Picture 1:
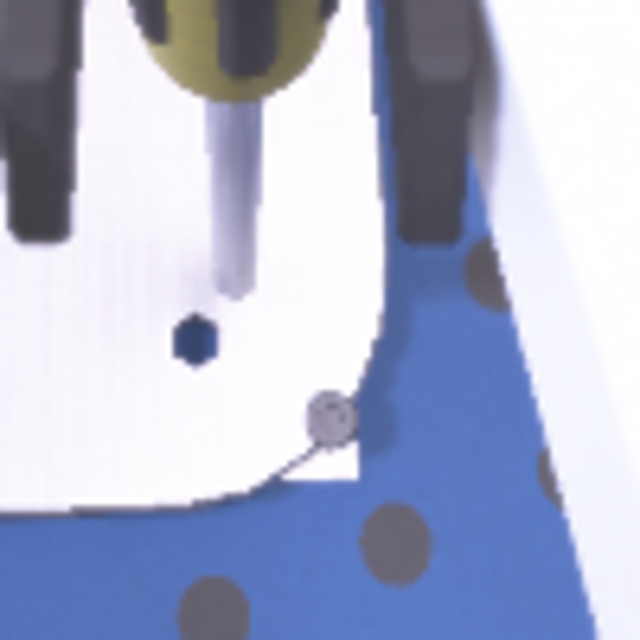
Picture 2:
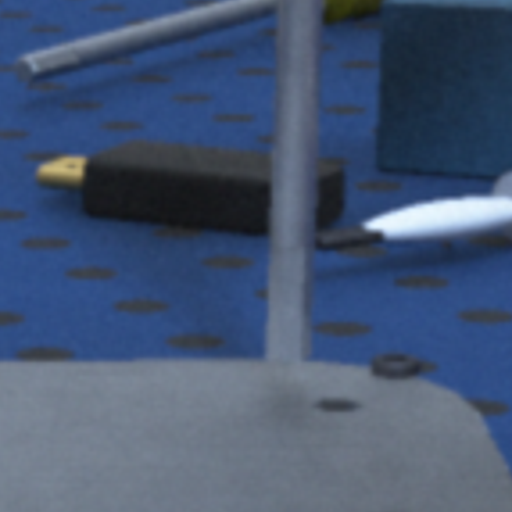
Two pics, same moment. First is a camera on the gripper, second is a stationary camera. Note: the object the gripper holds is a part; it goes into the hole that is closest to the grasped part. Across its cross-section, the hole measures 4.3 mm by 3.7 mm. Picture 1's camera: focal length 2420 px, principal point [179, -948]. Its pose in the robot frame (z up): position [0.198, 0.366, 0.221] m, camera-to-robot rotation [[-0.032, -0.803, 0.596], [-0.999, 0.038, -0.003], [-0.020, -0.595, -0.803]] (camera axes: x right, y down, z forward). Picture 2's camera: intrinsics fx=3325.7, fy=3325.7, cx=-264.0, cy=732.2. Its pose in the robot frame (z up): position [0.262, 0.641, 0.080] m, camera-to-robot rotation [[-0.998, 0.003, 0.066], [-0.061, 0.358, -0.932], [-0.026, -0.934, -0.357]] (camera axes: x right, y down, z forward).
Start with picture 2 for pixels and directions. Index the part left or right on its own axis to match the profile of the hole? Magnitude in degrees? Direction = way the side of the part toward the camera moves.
Can't tell exactly from this view: probably between 6.0° left and 27.0° right. I'd look again from closer, or from another side.
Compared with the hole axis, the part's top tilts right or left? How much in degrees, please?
0.0°
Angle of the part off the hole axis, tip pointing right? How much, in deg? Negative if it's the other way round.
0.0
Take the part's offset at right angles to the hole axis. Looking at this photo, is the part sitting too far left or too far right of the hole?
It's sitting too far left.
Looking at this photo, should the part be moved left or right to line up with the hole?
It should be moved right.
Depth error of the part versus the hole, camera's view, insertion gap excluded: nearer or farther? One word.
farther
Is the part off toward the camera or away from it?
away
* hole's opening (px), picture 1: [196, 340]
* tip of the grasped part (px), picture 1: [235, 278]
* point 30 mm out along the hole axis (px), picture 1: [190, 268]
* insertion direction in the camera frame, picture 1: [0.02, 0.60, 0.80]
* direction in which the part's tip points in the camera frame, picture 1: [0.02, 0.60, 0.80]
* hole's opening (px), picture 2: [337, 405]
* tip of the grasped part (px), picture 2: [288, 358]
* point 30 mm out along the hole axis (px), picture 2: [351, 44]
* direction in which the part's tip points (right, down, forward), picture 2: [0.03, 0.93, 0.36]
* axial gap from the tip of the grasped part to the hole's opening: 3.2 mm
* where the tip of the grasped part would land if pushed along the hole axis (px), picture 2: [287, 395]
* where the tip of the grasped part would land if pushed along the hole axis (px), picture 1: [235, 285]
